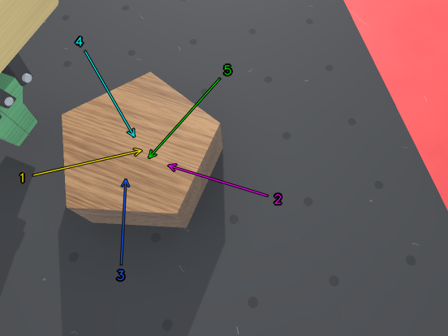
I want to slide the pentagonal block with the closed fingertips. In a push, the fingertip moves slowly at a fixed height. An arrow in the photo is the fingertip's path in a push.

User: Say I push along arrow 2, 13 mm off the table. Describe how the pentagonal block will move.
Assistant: It slides along with almost no turn.
